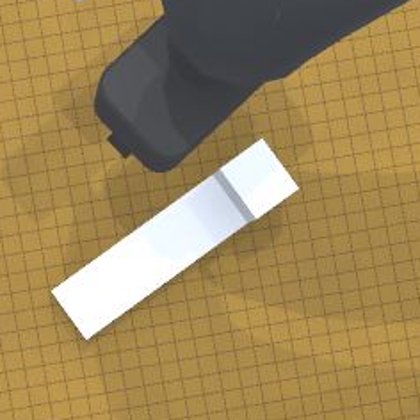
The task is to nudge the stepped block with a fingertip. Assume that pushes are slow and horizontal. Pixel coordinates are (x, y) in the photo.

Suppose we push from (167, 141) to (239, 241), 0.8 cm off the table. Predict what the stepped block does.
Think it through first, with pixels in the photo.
In the photo, it goes mostly down.
The center of mass is at (190, 227).
The push's line passes right of the center of mass.
Pushing down, right of the center of mass, turns it clockwise.
Answer: It slides, and turns clockwise by about 35° (seen from above).
